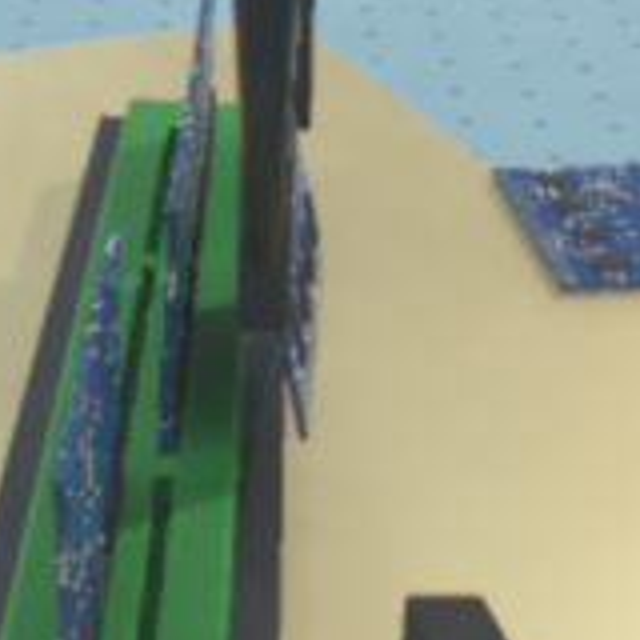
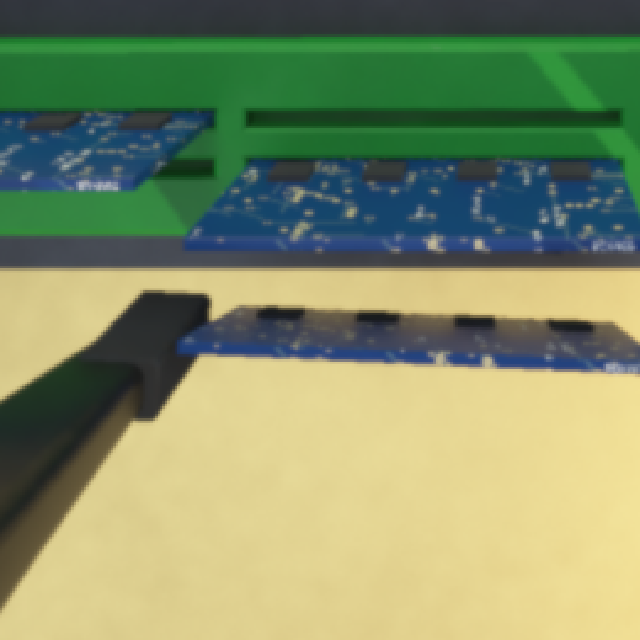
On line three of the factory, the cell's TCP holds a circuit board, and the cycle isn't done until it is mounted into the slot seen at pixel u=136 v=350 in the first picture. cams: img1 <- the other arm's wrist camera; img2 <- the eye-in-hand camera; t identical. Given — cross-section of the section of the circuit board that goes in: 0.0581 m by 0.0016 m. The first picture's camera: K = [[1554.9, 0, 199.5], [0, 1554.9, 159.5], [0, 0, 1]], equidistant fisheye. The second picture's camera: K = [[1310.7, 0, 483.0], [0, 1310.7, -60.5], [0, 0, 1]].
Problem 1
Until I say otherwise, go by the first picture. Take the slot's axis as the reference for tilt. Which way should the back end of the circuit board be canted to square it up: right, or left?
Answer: It should be canted right.

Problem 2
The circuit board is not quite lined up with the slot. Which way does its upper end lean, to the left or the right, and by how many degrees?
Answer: To the left, 13°

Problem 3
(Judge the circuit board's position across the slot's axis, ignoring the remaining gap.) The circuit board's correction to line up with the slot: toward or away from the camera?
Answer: Away

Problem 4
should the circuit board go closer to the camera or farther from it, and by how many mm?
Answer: farther from the camera, 1.7 mm

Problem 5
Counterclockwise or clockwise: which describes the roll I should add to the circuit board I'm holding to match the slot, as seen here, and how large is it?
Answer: Counterclockwise, 3°.

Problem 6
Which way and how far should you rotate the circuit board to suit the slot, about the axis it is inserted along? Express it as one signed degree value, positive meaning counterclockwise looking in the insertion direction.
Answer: +3°

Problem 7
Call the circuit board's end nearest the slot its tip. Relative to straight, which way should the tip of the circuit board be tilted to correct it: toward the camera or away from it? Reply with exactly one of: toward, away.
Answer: away

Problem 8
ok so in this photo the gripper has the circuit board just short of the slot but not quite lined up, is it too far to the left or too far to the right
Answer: too far to the right
